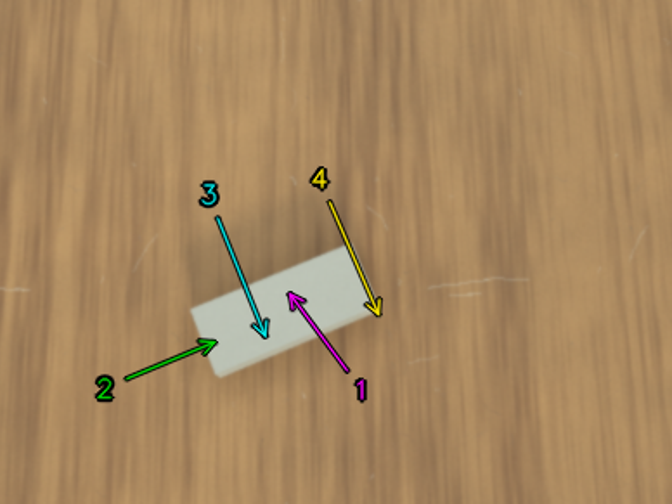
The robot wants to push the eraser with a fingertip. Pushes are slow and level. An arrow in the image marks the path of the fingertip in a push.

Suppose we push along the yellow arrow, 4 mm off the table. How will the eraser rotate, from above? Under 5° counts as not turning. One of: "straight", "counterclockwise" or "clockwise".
clockwise
